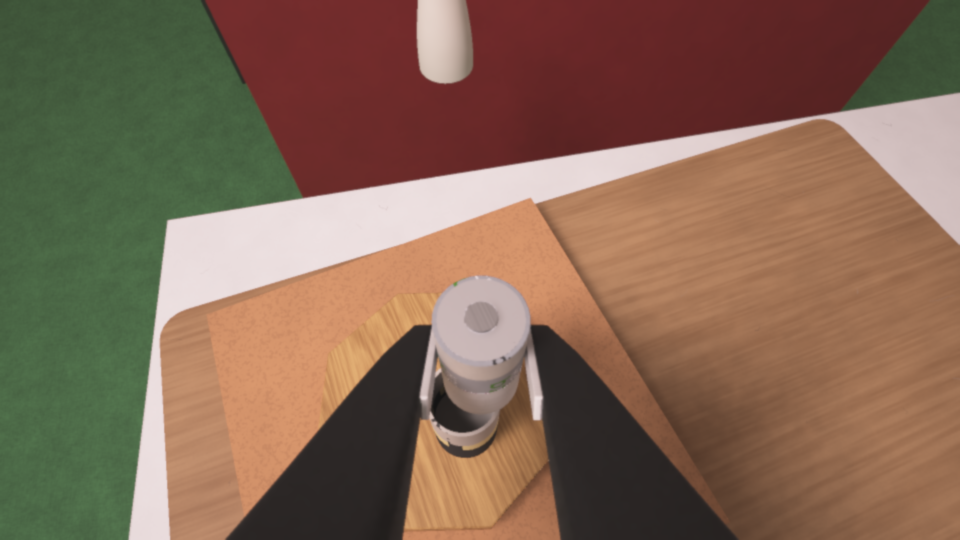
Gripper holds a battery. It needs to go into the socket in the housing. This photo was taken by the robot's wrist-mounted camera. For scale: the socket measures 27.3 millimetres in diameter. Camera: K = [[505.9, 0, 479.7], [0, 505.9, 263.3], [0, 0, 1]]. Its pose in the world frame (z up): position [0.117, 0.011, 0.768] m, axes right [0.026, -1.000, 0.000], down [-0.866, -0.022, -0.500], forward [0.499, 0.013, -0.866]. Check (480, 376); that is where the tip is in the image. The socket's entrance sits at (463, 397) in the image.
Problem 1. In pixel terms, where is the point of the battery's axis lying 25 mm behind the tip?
(481, 351)

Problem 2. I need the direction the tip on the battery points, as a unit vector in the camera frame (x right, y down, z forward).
[0.00, 0.50, 0.87]

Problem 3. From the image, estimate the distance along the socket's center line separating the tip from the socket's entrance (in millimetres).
25.8 mm

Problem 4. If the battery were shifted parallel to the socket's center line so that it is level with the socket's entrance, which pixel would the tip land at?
(480, 396)

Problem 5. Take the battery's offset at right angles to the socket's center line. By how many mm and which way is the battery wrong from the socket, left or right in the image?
7.0 mm right

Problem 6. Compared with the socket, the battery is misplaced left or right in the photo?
Right

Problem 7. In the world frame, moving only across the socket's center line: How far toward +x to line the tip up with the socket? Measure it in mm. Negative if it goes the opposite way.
-0.2

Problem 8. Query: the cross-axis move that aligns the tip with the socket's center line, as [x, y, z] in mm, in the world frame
[-0.2, 7.0, 0.0]

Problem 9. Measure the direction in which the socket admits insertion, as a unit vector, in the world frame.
[0.00, 0.00, -1.00]

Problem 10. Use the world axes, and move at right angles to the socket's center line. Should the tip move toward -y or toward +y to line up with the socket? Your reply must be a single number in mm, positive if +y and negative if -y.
+7.0

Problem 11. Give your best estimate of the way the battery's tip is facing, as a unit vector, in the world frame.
[0.00, 0.00, -1.00]

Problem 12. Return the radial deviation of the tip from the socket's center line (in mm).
7.0 mm
